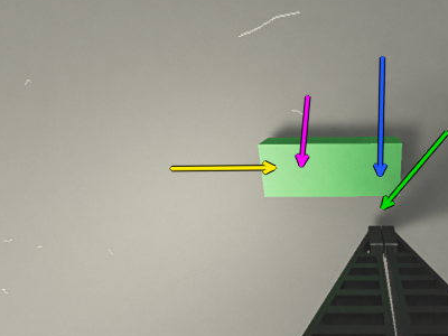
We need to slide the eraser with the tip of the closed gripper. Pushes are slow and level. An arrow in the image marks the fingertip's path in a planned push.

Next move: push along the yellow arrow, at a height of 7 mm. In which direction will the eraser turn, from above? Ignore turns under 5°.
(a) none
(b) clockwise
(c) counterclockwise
a
